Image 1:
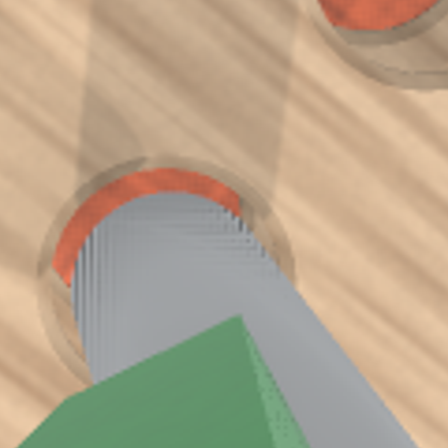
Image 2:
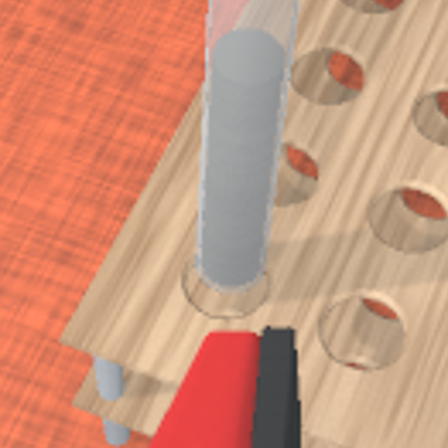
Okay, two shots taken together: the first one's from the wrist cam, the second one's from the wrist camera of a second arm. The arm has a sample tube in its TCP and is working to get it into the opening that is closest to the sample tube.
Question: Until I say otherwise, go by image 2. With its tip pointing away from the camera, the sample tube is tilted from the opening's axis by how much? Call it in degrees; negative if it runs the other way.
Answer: 0

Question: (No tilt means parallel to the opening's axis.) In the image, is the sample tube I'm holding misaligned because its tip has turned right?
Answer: No

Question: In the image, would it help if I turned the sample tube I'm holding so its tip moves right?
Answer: Yes

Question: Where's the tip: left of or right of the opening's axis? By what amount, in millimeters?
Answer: right, 0.5 mm

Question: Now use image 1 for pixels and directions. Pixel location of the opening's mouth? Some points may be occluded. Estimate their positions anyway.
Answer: (166, 285)

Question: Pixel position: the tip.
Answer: (170, 289)

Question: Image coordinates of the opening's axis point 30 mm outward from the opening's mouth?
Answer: (206, 388)

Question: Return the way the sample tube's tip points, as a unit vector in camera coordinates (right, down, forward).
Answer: [-0.15, -0.25, 0.96]

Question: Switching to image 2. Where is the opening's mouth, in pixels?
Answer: (227, 279)

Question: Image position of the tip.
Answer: (230, 266)

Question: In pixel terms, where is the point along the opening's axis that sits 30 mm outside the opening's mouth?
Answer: (229, 186)

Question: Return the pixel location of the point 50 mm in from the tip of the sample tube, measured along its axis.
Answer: (245, 93)

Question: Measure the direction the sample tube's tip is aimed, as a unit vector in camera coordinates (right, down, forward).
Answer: [-0.09, 0.57, 0.82]

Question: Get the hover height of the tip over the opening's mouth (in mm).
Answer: 4.2 mm

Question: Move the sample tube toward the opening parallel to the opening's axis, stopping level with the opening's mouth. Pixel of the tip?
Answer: (229, 278)

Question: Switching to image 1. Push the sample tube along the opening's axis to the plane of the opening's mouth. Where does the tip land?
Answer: (165, 277)
